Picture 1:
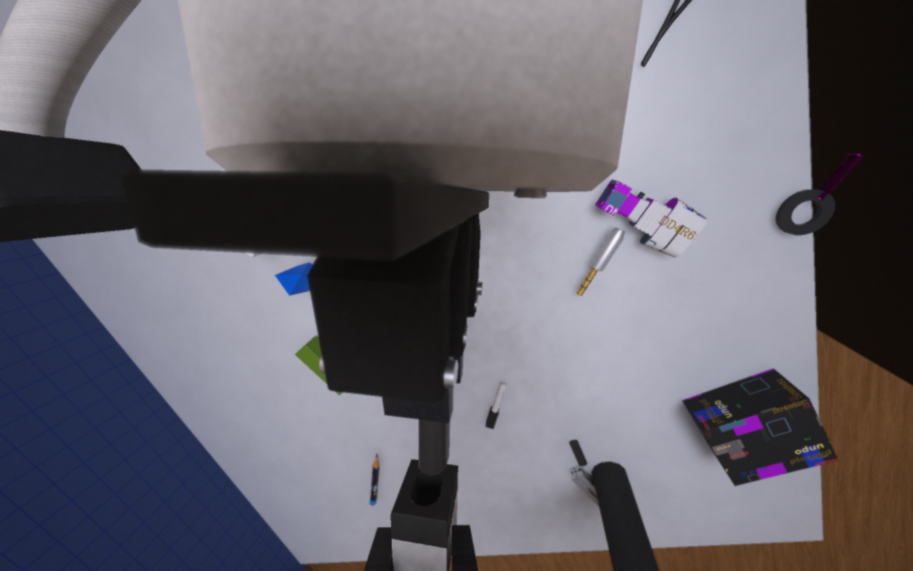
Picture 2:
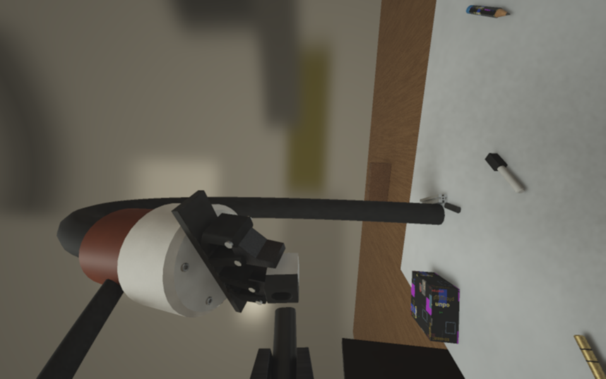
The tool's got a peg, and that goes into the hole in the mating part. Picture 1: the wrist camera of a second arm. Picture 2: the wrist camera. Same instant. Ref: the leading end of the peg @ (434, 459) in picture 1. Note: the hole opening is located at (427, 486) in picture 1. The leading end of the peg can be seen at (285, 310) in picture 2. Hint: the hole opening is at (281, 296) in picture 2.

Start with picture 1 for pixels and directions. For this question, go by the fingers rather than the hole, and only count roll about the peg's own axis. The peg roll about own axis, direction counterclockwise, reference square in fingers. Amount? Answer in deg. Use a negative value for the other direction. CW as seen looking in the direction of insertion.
-3.1

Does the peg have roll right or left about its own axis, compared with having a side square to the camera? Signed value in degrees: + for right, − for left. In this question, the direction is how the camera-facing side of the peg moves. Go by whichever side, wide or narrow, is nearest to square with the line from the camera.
-15.6

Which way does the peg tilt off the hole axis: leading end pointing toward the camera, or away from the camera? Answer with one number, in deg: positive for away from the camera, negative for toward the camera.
-3.0

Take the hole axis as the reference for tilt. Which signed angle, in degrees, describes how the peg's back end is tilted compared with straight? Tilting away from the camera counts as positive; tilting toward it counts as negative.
+3.0°

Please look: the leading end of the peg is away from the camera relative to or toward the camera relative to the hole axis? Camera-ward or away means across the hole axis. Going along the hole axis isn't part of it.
away

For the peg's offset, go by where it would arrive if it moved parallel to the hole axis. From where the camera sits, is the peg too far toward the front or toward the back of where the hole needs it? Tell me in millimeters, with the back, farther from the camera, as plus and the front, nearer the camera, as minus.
+2 mm

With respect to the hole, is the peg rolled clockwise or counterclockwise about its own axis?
clockwise

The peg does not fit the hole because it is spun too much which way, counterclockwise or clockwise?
clockwise

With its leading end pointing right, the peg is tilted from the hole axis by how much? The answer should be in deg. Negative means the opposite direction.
-0.8
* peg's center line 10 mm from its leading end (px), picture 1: (434, 428)
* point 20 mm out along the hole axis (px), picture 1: (426, 426)
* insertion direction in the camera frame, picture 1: [-0.02, 0.96, 0.28]
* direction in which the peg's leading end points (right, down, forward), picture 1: [-0.03, 0.97, 0.23]
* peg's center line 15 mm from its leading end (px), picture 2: (284, 343)
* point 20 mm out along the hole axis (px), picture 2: (278, 337)
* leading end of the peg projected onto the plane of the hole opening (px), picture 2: (286, 297)
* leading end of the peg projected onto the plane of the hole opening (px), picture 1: (434, 480)
